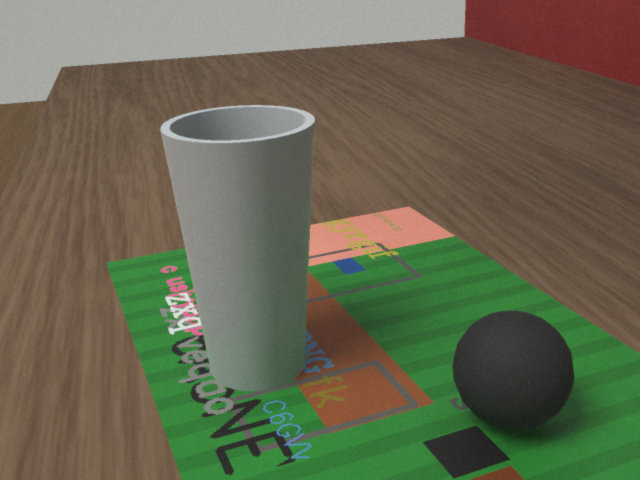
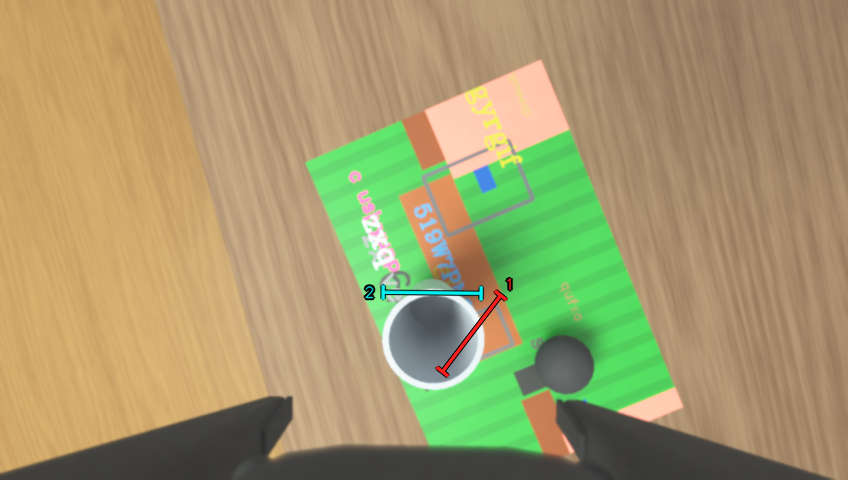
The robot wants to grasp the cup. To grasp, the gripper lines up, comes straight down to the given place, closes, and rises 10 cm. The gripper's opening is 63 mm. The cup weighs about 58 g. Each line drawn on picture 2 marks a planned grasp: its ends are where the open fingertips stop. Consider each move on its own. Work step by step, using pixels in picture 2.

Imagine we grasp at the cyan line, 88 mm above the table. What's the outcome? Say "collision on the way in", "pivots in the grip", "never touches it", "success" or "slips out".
Open fingertips: [383, 292] and [481, 293]
Way in: clear.
The fingers overlap it by 24 mm from their tips.
They meet a corner or a slope.
That's too steep for friction to hold.
Answer: slips out

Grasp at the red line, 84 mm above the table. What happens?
Open fingertips: [442, 371] and [500, 295]
Way in: a finger hits the cup at [440, 384].
Answer: A finger hits the cup on the way in.
